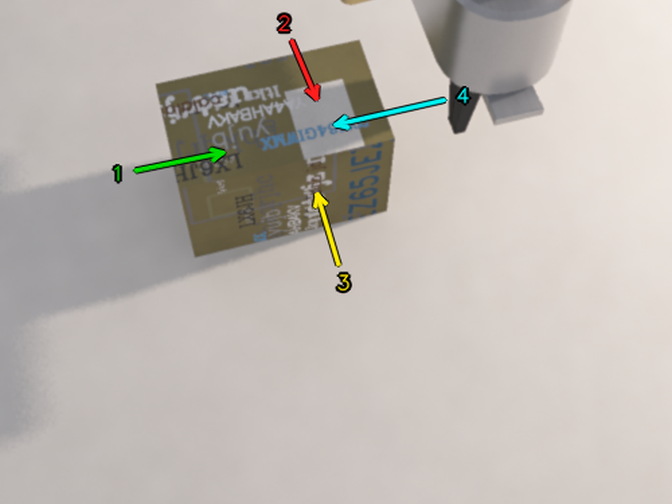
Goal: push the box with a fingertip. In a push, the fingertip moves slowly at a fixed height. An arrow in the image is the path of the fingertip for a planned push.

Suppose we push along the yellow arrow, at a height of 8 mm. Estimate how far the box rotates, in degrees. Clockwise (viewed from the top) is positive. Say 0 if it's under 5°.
-19
